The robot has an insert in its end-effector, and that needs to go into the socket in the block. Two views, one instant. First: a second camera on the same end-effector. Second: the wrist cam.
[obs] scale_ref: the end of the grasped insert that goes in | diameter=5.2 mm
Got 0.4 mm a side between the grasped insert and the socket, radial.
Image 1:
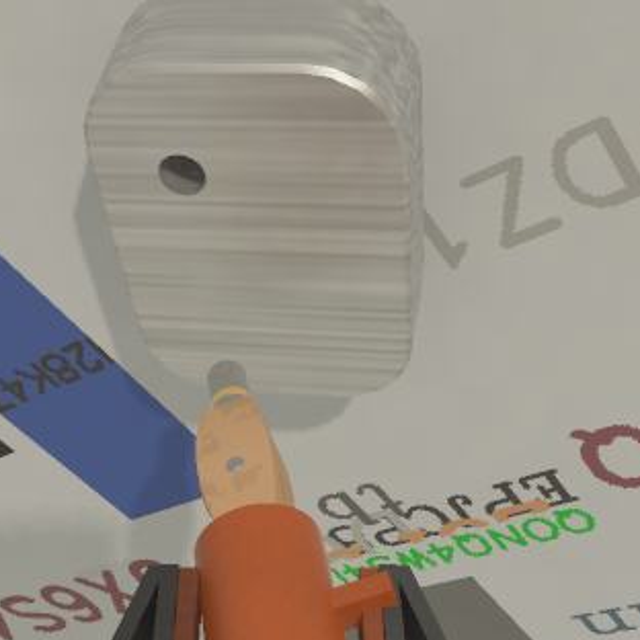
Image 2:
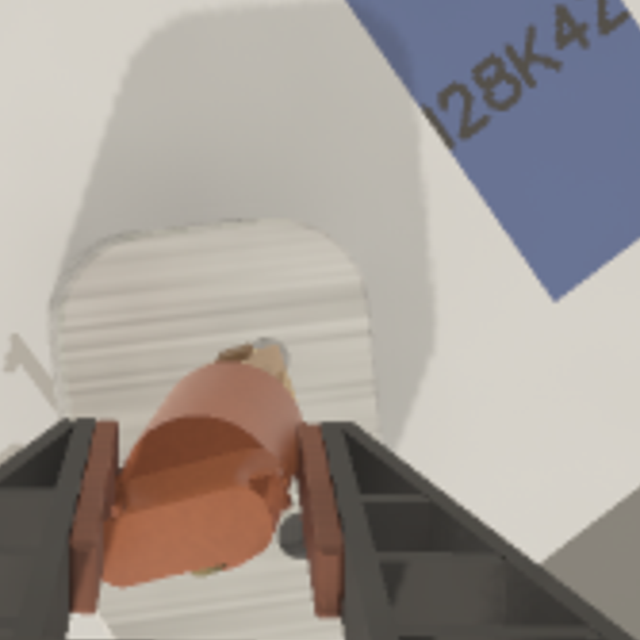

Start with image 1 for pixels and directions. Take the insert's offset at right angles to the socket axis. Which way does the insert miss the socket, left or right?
right
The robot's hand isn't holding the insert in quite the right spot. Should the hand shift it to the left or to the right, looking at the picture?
It should shift it to the left.
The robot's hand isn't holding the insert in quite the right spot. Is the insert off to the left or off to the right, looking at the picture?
It's off to the right.
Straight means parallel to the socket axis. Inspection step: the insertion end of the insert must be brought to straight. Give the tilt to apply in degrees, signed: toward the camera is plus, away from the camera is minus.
14°
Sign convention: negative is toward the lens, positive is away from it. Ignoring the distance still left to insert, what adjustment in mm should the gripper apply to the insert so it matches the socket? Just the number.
-20.1
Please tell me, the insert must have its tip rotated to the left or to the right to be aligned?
To the right.
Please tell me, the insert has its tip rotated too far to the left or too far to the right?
Too far to the left.
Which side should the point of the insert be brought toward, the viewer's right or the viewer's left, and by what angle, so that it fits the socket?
The viewer's right, 15°
